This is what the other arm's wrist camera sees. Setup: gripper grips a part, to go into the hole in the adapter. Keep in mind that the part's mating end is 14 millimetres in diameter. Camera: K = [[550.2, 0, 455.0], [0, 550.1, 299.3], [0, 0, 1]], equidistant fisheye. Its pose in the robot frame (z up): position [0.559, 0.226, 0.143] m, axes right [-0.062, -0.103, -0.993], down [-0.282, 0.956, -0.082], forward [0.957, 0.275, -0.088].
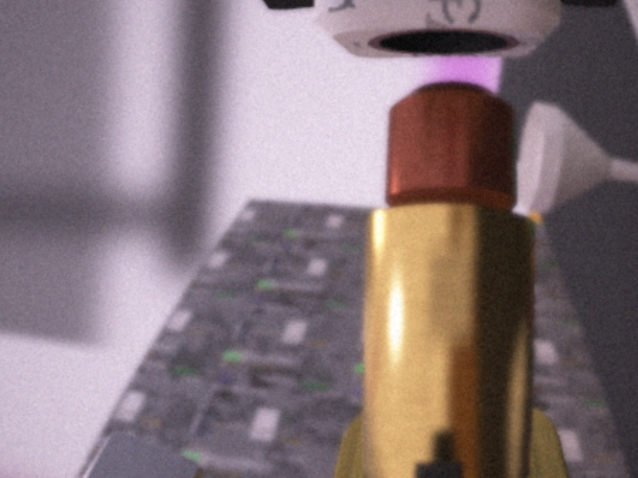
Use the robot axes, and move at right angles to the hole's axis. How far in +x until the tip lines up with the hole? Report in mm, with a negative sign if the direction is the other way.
2
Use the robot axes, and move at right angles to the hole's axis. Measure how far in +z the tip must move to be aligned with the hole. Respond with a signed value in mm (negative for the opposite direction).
1
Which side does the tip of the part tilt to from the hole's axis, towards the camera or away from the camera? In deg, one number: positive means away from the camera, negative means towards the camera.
19
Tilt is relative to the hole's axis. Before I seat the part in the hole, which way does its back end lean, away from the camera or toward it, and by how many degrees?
Toward the camera, by 19 degrees.
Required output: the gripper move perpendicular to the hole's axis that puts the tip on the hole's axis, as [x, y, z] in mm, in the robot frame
[2.2, 0.1, 0.9]
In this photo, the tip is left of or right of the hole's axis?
Right
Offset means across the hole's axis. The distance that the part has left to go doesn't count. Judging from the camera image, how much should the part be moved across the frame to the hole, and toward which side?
1 mm toward the left
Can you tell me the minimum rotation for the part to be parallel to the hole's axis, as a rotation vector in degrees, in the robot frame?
[-2, -2, -19]
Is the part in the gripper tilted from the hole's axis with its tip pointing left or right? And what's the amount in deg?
1 deg right
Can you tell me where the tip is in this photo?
(452, 99)
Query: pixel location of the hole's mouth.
(443, 43)
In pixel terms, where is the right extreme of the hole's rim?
(508, 43)
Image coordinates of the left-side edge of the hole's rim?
(379, 44)
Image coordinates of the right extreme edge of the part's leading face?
(497, 100)
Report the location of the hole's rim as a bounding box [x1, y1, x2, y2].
[378, 30, 508, 53]
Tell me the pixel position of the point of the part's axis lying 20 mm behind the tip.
(449, 280)
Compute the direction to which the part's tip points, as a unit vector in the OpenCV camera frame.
[0.02, -1.00, 0.05]
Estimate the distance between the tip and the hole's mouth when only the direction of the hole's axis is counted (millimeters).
7
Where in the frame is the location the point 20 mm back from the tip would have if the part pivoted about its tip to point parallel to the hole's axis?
(453, 275)
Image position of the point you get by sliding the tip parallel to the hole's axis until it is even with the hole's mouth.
(452, 39)
